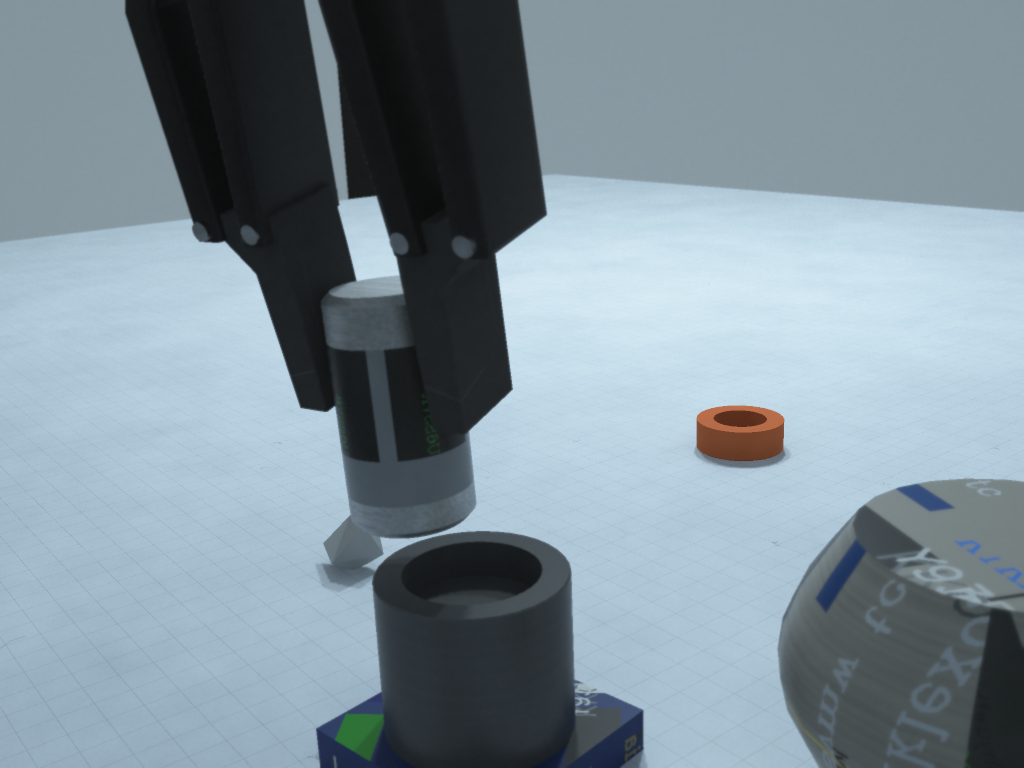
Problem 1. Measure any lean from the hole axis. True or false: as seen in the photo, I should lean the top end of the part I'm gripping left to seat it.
False
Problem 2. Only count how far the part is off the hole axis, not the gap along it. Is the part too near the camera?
No
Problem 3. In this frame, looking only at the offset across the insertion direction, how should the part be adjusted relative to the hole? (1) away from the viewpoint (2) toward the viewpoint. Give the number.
2
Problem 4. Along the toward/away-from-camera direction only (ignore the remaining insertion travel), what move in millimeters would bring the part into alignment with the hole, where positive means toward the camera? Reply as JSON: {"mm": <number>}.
{"mm": 7.1}
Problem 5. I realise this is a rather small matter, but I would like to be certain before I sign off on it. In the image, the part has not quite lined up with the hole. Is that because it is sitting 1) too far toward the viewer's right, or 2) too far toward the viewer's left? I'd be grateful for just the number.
2
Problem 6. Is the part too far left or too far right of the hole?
left
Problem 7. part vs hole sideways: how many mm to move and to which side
12.6 mm, right
